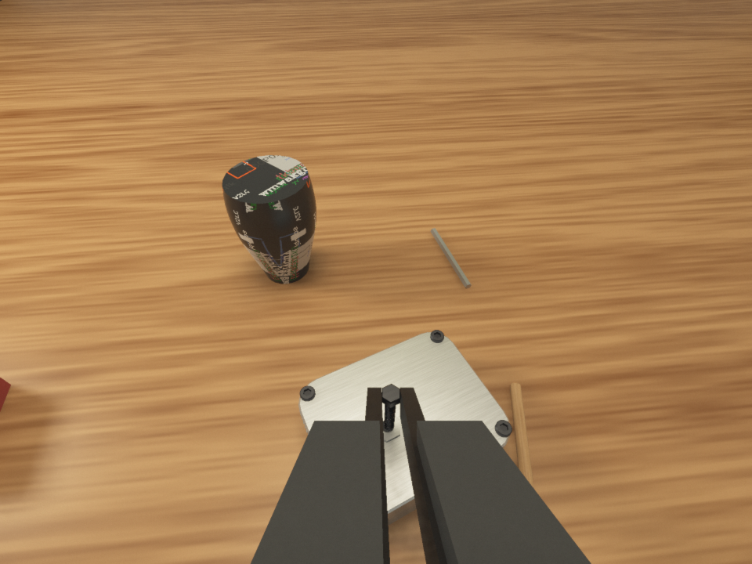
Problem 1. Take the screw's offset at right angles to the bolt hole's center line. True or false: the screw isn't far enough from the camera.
True
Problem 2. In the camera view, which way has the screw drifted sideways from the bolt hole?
To the right
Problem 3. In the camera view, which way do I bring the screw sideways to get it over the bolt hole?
To the left
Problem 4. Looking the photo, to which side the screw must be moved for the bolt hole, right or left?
Left
